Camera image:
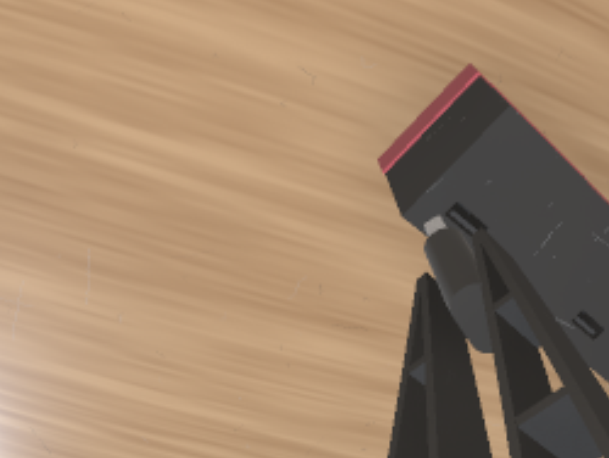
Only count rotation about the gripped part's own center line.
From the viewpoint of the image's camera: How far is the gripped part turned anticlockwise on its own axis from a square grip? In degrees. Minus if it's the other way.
-14
